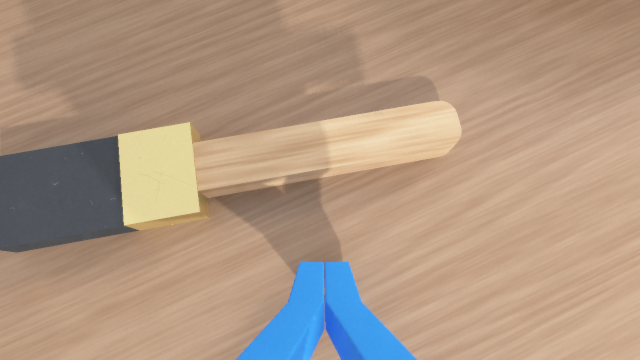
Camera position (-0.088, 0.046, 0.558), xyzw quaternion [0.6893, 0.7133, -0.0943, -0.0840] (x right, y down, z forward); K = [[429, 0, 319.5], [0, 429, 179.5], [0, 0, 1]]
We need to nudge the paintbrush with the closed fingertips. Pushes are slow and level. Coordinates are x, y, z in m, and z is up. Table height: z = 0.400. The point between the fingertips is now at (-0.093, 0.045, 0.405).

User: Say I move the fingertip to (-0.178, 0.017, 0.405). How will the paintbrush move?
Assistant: It slides, and turns counterclockwise by about 40° (seen from above).

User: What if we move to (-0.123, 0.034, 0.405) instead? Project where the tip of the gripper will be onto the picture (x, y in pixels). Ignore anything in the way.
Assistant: (296, 190)

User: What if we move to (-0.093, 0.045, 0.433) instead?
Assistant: (324, 271)

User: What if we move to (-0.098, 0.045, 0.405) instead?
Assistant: (323, 262)
